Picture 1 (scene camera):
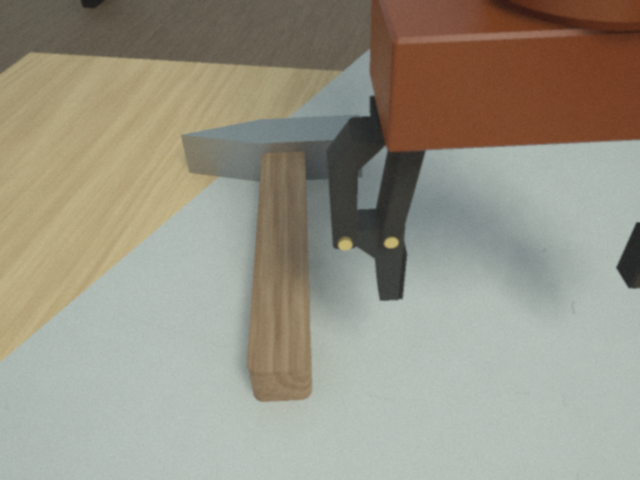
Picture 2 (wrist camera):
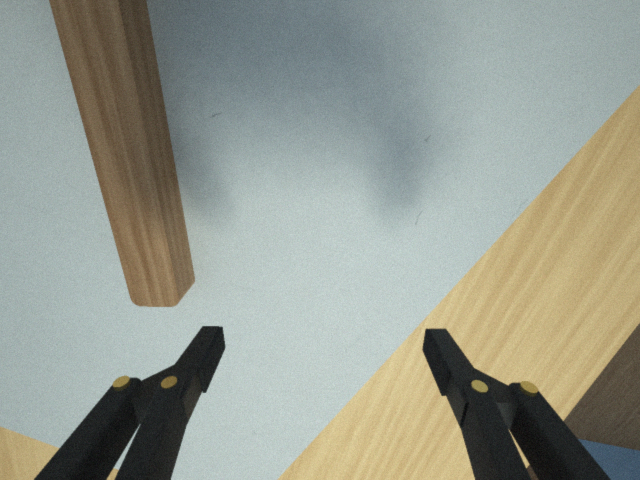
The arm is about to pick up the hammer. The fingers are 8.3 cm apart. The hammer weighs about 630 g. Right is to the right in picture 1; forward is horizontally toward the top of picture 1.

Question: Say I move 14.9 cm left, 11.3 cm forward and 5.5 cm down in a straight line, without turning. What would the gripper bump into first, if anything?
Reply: The hammer
